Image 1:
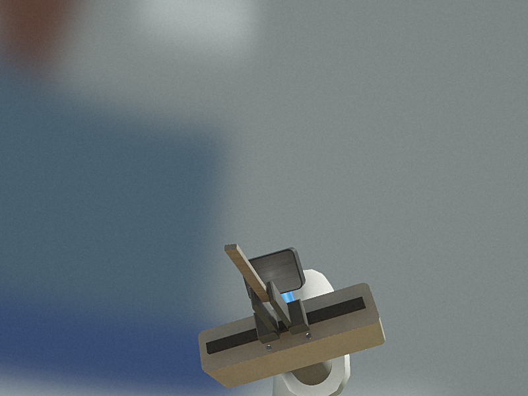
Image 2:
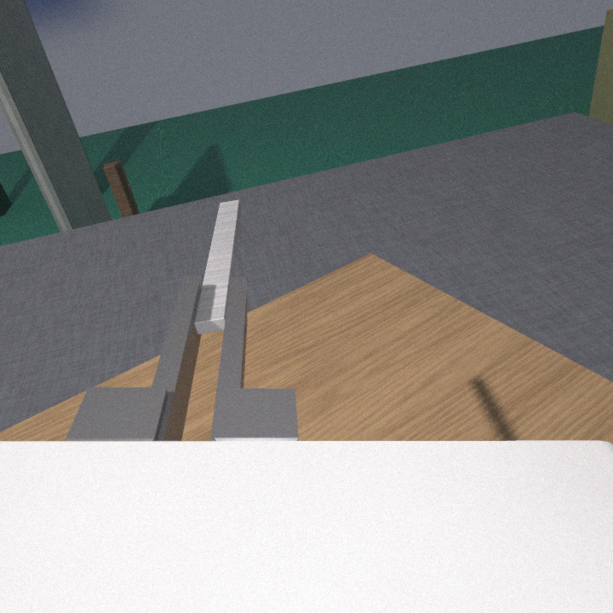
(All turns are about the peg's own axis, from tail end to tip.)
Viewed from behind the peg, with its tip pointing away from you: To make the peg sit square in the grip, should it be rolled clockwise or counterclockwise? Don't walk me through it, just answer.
clockwise

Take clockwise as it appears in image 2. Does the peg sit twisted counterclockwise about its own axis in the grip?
yes
